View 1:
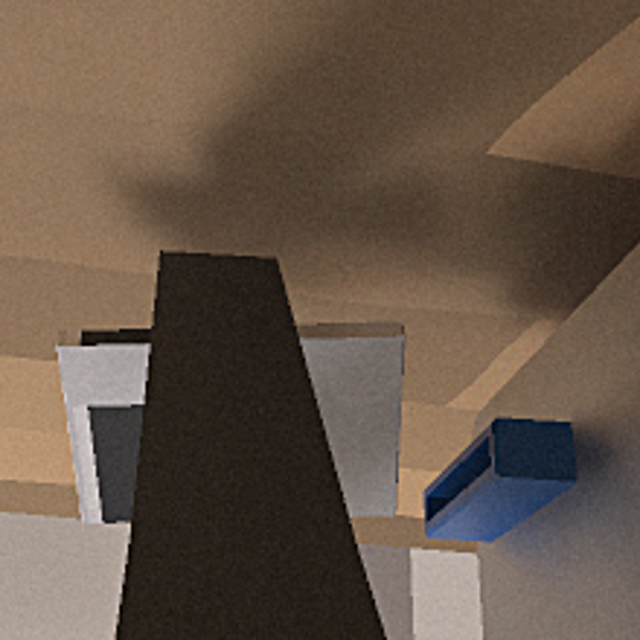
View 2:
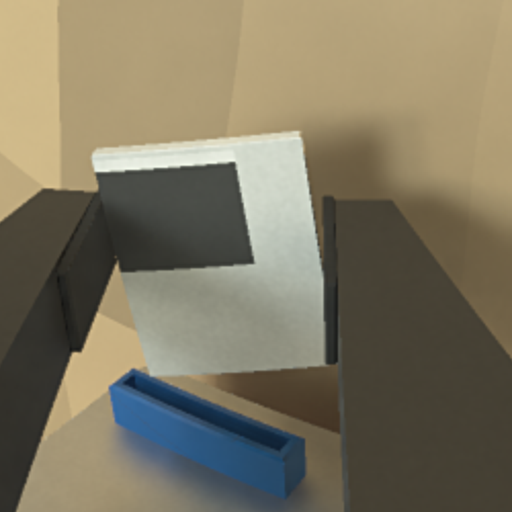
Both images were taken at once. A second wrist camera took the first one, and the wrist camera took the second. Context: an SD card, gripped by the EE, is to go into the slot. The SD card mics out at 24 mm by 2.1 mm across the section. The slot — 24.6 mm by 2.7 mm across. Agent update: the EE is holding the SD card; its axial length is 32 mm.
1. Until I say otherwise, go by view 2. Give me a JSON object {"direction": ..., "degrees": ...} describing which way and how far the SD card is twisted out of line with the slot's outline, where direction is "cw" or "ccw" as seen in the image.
{"direction": "ccw", "degrees": 29}

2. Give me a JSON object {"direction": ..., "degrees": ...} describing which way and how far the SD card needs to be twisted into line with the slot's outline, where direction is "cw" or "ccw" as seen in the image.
{"direction": "cw", "degrees": 29}

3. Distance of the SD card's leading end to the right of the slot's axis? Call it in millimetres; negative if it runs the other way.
+6

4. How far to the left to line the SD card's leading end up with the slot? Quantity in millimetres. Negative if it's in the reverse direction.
+6

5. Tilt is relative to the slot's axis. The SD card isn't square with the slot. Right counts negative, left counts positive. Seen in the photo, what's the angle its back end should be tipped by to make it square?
-8°

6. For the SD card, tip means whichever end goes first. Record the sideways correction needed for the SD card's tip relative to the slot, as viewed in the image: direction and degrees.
Left, 8°

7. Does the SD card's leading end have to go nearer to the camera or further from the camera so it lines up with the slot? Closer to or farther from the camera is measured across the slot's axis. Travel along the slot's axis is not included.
Nearer

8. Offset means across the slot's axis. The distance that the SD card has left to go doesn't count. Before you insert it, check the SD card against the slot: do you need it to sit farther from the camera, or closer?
Closer

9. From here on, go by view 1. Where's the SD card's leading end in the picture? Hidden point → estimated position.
(399, 422)

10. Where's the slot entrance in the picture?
(455, 482)

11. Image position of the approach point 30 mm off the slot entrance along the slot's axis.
(150, 463)

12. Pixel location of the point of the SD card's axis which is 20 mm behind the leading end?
(193, 428)

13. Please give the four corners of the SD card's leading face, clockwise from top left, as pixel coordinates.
(403, 321), (406, 336), (396, 515), (393, 499)

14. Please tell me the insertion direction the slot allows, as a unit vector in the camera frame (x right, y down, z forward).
[1.00, 0.08, 0.04]

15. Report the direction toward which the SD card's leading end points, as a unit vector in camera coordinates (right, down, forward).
[1.00, -0.03, -0.03]

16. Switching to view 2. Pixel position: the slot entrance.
(202, 411)

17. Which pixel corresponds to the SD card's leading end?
(243, 368)

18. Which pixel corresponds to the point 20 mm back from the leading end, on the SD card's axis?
(213, 236)

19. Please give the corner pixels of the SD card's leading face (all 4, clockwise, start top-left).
(153, 367), (337, 355), (338, 365), (150, 377)

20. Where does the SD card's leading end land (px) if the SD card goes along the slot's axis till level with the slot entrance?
(245, 403)

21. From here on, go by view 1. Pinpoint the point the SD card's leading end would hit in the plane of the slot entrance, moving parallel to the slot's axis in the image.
(462, 427)

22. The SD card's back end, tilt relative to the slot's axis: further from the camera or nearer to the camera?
Further

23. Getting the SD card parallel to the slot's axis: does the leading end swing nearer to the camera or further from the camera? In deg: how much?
6° further

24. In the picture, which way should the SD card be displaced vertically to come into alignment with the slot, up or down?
Down

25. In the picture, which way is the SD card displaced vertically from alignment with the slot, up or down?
Up
